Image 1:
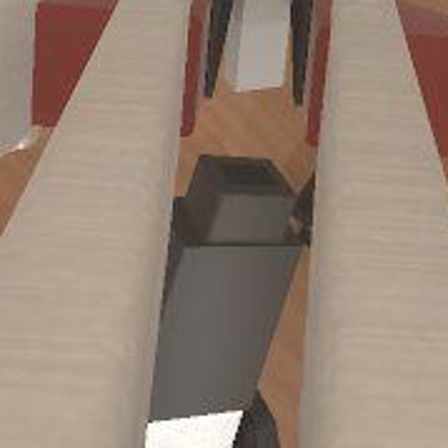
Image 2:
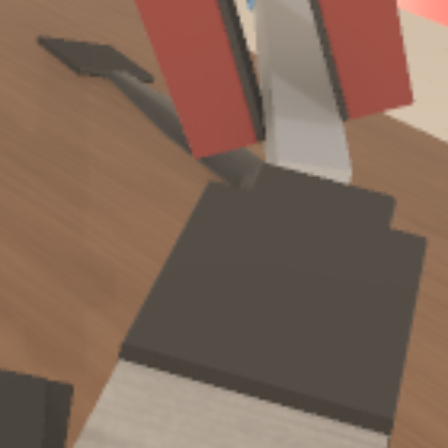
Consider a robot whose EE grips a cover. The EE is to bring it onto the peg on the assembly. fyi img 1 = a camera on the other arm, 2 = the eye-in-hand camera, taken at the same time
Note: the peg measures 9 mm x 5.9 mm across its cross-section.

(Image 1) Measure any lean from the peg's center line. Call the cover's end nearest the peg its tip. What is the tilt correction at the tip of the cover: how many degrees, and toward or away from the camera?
6.1° toward the camera
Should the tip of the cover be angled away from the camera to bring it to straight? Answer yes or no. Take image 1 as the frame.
no
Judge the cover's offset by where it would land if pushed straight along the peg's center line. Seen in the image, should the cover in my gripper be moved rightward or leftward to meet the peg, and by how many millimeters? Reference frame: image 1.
Leftward, 1 mm
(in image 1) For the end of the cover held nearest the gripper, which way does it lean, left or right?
left
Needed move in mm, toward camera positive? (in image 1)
-4 mm
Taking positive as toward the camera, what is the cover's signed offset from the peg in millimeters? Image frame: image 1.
+4 mm
